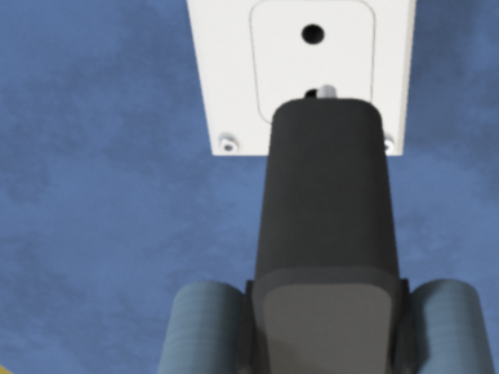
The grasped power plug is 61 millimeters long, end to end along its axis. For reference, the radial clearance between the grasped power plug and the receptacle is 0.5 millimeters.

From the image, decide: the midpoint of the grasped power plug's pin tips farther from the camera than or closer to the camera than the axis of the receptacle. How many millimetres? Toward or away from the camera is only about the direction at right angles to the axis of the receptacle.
Farther, 0.1 mm
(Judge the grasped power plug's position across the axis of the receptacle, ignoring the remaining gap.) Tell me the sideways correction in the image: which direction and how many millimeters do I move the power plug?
Left, 3.7 mm
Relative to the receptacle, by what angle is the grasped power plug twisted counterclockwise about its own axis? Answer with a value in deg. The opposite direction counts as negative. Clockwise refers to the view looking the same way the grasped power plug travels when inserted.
0
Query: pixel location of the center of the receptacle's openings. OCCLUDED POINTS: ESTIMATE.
(313,67)
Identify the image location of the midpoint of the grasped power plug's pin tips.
(327,125)
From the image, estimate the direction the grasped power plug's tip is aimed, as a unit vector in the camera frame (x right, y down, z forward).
[-0.03, -0.66, 0.75]
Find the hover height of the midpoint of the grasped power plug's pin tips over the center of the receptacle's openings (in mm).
24.8 mm
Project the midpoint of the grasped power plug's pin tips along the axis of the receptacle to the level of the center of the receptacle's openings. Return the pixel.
(328,67)
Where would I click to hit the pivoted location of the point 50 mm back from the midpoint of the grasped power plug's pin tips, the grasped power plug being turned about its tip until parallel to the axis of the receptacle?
(326,300)
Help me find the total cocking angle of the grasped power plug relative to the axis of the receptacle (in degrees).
0 degrees
